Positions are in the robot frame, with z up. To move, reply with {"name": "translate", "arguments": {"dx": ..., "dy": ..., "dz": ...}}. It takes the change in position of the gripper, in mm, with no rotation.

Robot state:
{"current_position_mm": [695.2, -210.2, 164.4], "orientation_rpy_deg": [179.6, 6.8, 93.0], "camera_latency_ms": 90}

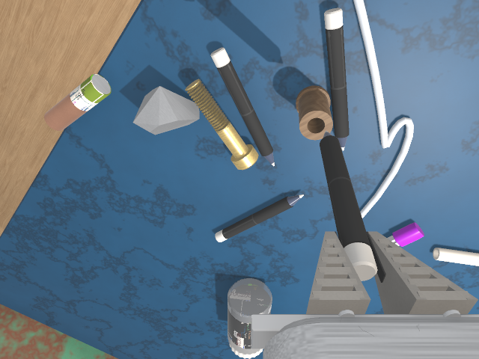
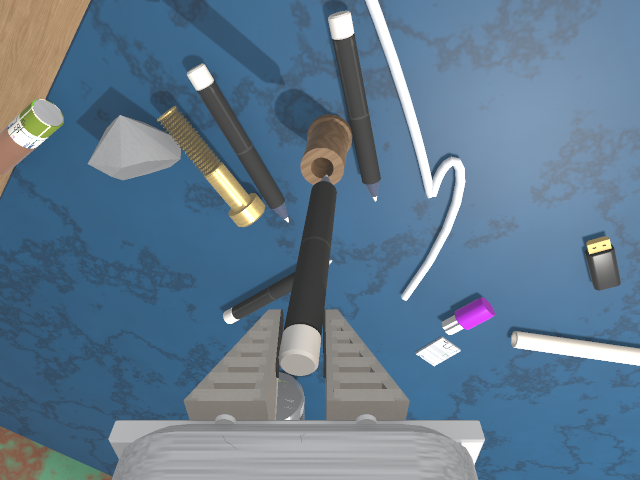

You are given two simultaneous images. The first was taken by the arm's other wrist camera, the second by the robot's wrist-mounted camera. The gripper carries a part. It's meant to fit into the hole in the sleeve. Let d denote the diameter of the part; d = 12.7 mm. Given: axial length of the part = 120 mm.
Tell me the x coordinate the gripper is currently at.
695.2 mm
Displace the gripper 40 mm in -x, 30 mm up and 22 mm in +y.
{"name": "translate", "arguments": {"dx": -40.0, "dy": 22.0, "dz": 30.0}}
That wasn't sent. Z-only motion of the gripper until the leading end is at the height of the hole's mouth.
{"name": "translate", "arguments": {"dx": 0.0, "dy": 0.0, "dz": -21.1}}
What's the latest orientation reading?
[179.6, 6.8, 93.0]
